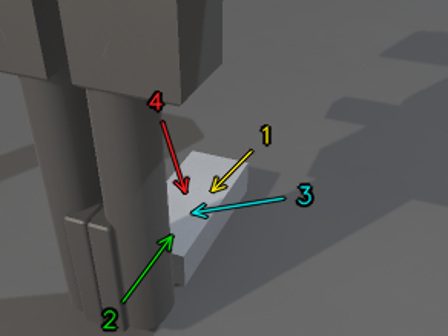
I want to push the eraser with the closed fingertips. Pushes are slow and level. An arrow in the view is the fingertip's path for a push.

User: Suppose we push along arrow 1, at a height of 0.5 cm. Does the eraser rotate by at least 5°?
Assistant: No.
